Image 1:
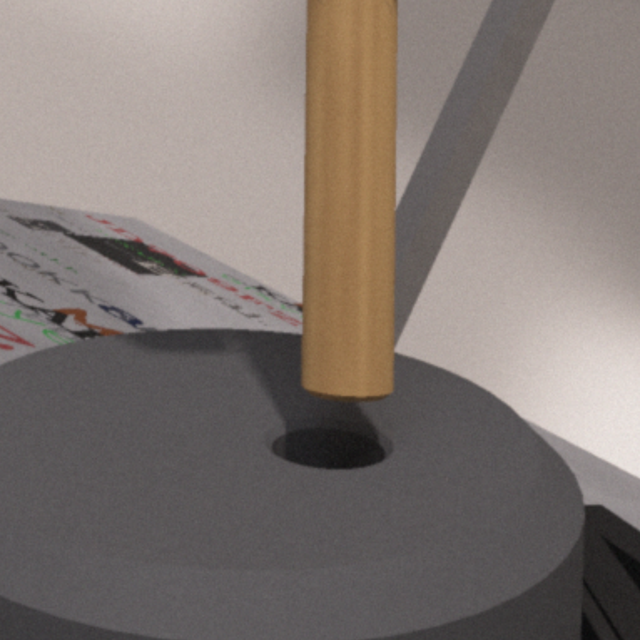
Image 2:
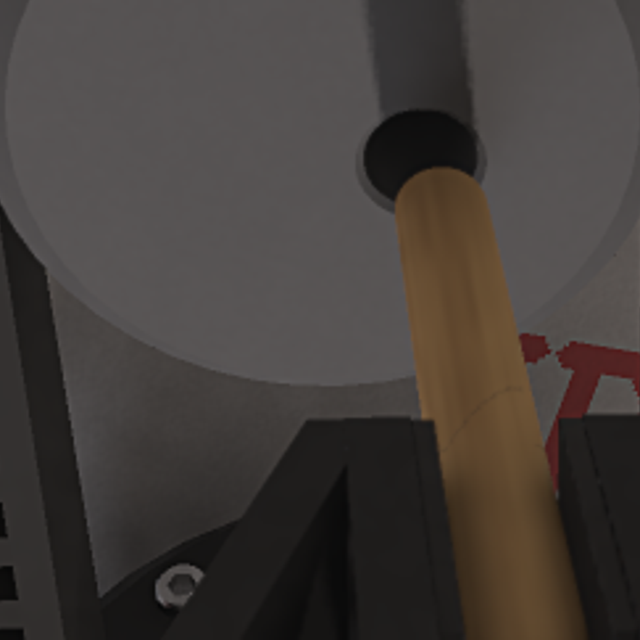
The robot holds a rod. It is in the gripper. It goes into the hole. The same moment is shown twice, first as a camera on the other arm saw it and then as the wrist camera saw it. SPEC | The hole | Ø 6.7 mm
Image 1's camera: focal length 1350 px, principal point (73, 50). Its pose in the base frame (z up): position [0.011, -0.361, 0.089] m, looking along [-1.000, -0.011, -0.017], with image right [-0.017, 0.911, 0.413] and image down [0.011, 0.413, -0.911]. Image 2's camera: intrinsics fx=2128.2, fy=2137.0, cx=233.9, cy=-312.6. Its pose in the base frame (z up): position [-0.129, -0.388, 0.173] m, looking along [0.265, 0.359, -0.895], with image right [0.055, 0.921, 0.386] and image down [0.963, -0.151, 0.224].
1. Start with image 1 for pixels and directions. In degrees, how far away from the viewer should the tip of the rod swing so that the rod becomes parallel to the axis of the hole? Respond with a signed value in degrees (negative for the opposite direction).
9
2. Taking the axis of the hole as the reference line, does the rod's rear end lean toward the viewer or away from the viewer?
away
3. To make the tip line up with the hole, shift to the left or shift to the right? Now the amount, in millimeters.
left, 1.1 mm
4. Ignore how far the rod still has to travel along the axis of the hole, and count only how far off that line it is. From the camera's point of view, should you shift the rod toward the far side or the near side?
The far side
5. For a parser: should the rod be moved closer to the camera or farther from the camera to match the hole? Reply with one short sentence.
It should be moved farther from the camera.
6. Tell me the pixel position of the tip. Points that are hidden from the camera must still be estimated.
(347, 393)
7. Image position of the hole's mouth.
(328, 442)
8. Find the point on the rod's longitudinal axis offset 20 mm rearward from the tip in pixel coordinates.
(351, 53)
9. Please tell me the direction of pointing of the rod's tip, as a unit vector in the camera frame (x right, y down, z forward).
[-0.02, 1.00, -0.04]
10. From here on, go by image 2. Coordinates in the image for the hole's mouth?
(420, 163)
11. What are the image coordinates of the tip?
(440, 208)
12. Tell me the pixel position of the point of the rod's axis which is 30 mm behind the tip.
(498, 524)
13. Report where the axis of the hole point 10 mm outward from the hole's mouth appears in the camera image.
(429, 270)
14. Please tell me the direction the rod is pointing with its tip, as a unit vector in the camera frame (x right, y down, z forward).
[0.01, -0.21, 0.98]
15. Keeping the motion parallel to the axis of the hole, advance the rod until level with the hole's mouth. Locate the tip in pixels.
(437, 174)
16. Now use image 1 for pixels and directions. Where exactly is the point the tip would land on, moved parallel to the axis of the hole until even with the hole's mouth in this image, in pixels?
(346, 447)
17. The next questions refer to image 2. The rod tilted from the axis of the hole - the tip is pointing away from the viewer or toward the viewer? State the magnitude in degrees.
away, 9°
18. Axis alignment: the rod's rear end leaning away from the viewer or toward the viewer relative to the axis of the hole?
toward
